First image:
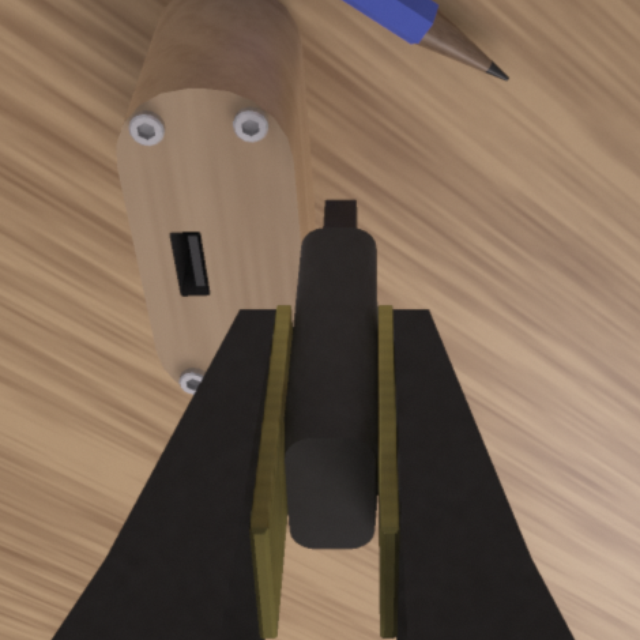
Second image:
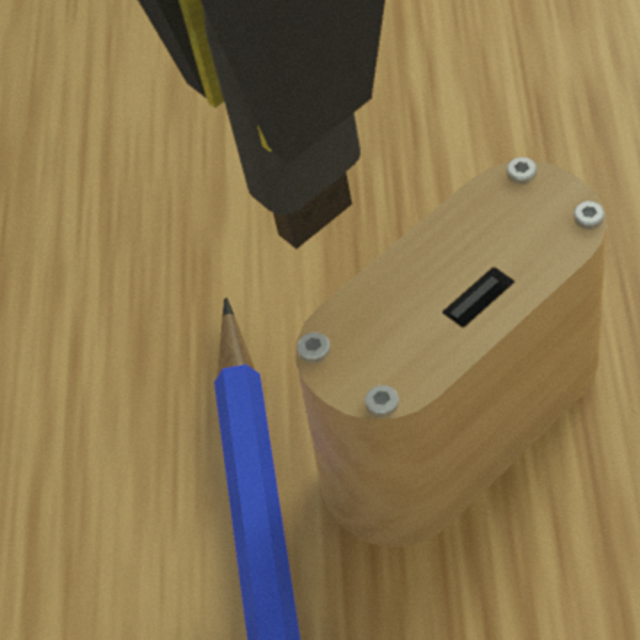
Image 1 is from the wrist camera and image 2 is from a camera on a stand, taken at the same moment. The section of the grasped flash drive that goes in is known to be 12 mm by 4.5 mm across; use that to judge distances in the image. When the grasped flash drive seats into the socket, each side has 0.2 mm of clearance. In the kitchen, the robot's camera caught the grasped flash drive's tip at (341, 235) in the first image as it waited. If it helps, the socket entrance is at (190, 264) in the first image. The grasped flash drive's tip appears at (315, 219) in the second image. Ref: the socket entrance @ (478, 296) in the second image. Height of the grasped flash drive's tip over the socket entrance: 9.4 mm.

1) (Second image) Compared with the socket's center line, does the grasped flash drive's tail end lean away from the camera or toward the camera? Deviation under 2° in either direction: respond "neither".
Toward
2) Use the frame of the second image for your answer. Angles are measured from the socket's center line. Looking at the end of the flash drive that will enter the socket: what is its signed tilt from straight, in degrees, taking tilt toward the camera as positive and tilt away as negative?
-2.6°
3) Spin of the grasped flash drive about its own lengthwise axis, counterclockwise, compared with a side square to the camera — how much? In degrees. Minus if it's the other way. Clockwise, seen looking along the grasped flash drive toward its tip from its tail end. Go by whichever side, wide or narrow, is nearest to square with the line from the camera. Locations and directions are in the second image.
32.6
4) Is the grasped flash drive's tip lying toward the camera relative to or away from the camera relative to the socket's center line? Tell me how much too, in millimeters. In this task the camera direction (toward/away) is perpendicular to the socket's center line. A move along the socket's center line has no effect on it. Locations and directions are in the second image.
11.1 mm away
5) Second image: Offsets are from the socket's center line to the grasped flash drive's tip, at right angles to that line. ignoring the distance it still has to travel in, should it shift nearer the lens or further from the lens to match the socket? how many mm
nearer the lens, 11.1 mm
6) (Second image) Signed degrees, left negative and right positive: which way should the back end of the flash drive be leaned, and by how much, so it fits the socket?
+1.8°
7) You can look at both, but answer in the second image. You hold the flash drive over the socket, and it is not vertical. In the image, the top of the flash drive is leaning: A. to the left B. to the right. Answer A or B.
A
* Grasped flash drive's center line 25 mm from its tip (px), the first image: (337, 340)
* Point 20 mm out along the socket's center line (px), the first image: (174, 347)
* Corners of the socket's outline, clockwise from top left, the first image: (168, 232), (200, 231), (210, 295), (180, 296)
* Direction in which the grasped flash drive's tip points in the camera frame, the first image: [-0.01, -0.60, 0.80]
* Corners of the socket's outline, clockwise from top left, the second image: (440, 312), (493, 265), (516, 281), (463, 329)
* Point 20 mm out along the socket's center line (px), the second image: (475, 215)
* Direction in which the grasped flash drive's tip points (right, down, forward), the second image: [0.03, 0.59, 0.80]
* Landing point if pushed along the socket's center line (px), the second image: (321, 257)
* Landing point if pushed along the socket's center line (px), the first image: (341, 200)
